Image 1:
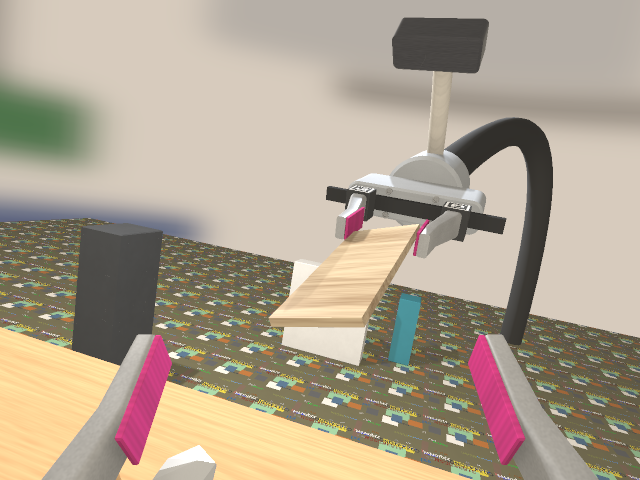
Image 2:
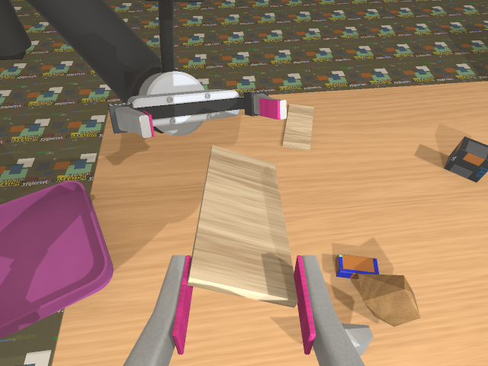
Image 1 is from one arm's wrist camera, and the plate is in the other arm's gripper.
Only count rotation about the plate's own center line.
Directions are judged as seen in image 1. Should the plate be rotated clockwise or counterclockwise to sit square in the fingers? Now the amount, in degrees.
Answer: clockwise, 19°
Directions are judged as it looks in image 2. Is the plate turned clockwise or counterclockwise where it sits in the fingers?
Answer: clockwise
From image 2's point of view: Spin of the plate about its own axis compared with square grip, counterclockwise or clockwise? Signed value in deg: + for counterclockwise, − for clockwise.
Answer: -19
